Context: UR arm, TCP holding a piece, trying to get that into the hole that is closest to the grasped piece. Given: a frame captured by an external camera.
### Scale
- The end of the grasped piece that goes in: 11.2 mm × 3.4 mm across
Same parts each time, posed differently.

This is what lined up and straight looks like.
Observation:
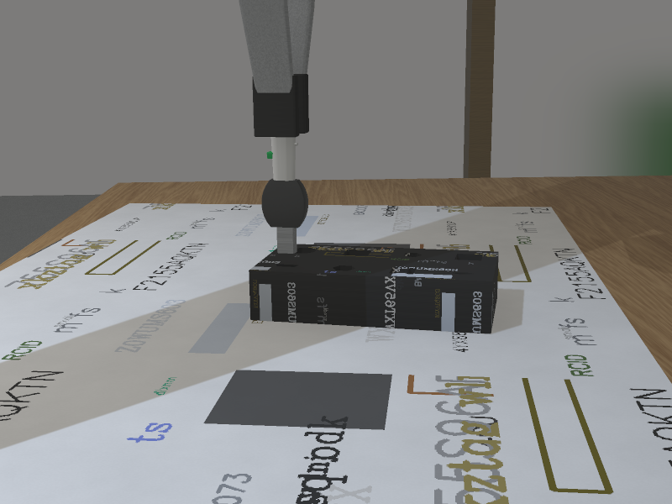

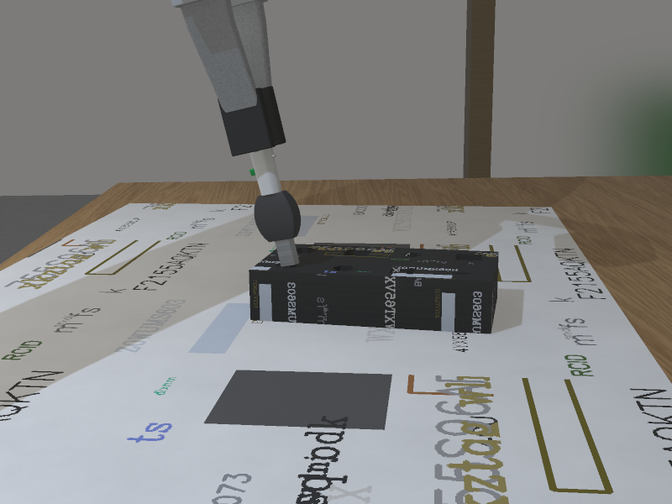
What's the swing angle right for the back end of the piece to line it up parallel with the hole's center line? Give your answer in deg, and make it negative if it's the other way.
+12.2
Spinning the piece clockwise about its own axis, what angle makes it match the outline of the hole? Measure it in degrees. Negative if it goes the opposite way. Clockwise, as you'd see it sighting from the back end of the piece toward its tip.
-13.4
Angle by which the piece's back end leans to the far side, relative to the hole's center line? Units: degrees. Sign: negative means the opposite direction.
+4.1
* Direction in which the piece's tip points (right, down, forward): [0.23, 0.96, 0.17]

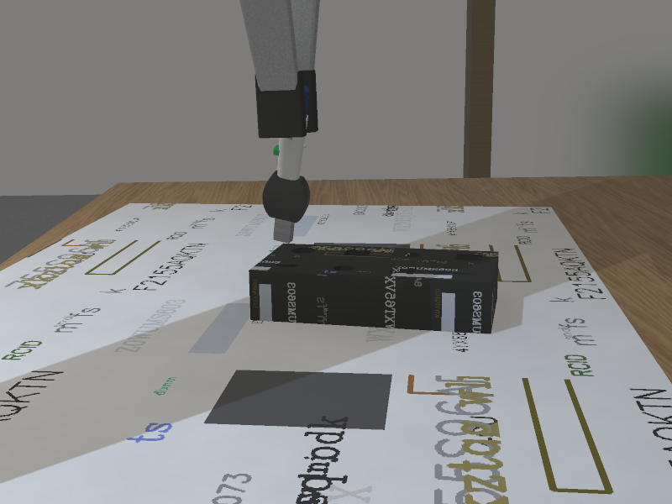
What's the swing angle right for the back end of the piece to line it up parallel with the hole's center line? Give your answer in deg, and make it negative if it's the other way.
-6.0
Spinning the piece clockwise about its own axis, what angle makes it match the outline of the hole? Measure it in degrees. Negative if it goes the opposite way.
0.0
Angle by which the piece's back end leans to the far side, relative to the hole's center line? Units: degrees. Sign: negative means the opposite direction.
-20.7
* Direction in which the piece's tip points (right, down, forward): [-0.12, 0.83, 0.55]

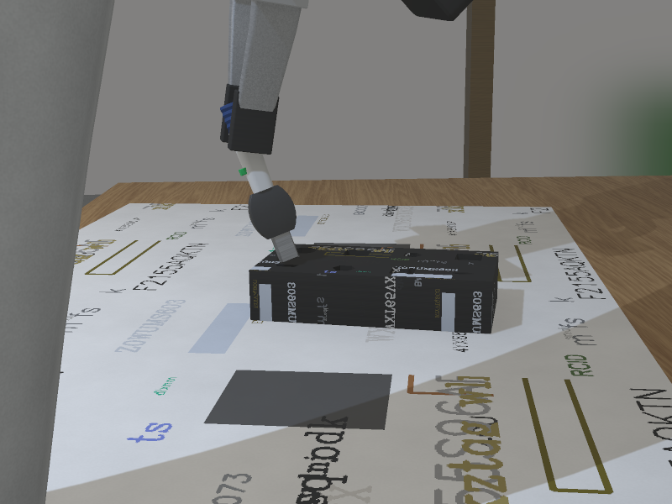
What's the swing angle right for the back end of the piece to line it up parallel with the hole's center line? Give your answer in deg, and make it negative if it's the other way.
+19.5
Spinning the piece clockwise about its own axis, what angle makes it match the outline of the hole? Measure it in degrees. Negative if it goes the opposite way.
+29.7
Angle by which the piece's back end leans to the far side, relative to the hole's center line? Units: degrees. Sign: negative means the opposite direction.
+6.9
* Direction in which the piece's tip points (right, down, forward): [0.35, 0.93, 0.13]

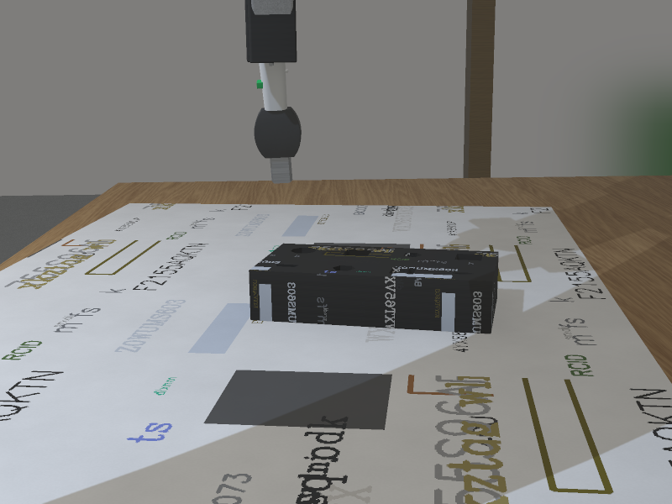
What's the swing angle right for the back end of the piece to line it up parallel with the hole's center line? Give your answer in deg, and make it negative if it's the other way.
+3.1
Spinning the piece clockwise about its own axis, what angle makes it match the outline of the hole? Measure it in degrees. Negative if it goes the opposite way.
+12.0
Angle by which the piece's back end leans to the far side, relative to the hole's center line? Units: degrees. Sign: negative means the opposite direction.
-11.2
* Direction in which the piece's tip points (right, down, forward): [0.05, 0.91, 0.42]

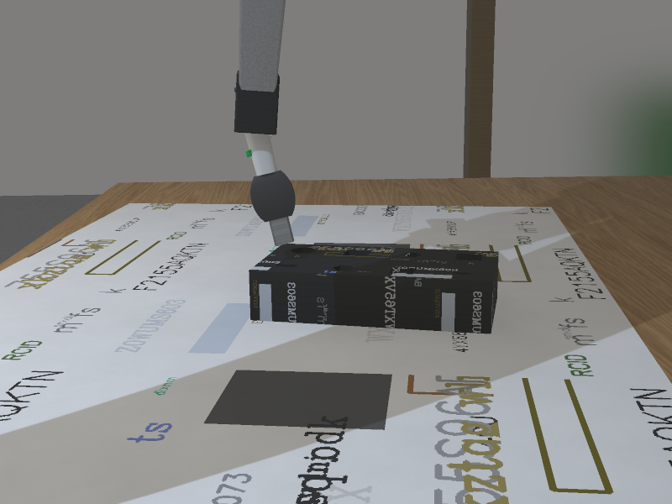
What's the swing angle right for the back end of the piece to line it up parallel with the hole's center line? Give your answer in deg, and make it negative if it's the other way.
+12.5
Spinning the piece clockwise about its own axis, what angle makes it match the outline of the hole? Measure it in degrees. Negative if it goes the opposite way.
+17.8
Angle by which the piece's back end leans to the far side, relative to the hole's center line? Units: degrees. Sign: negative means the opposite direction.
+6.2
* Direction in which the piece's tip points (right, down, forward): [0.23, 0.96, 0.14]

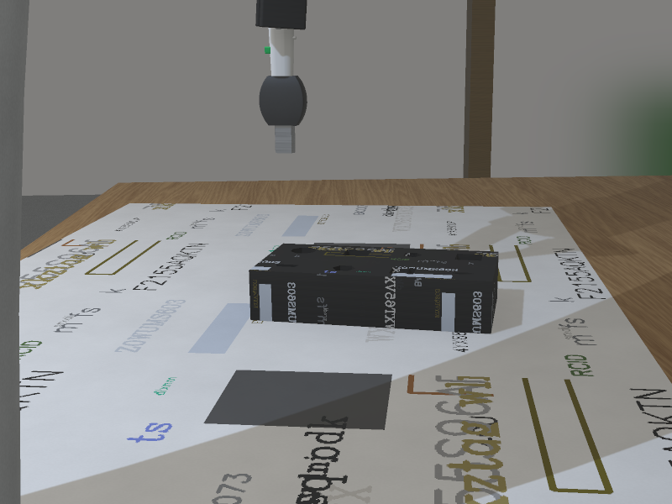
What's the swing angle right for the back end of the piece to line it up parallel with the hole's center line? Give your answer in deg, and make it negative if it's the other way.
+0.1
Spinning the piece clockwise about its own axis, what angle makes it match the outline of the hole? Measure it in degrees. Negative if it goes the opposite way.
0.0
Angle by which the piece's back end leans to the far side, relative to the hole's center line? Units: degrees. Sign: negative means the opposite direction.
-0.2
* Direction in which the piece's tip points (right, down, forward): [0.01, 0.97, 0.23]

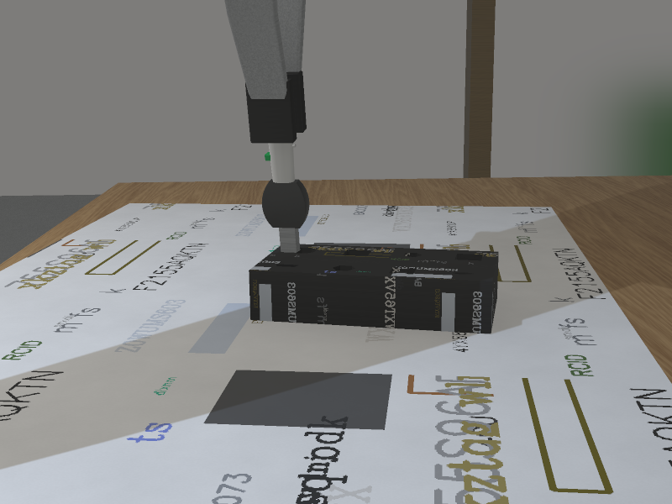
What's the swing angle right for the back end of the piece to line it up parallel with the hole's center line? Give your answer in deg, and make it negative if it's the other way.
+3.0
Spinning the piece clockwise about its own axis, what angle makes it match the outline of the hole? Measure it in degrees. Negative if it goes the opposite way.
-0.9
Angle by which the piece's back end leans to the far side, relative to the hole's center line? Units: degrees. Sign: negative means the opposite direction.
-8.8
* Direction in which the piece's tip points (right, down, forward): [0.05, 0.92, 0.38]
